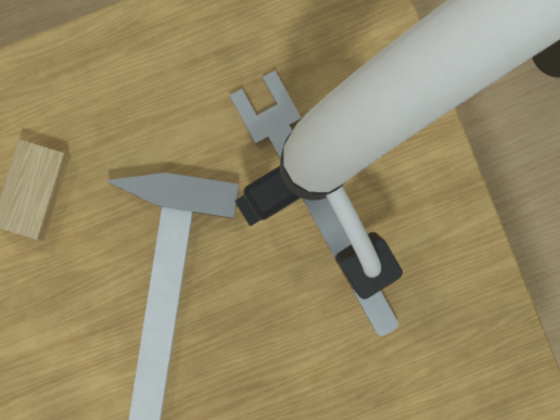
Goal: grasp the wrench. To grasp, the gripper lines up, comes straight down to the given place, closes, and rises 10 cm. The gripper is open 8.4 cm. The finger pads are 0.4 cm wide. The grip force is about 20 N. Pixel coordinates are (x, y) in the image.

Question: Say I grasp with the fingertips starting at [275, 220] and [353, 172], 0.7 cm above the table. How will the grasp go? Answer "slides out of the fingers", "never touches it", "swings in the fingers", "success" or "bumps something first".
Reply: success
